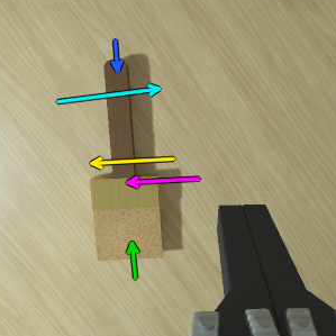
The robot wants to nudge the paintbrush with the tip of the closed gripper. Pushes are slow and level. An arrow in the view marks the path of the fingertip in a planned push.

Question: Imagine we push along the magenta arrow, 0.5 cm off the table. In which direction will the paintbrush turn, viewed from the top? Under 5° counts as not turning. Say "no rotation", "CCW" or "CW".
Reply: no rotation
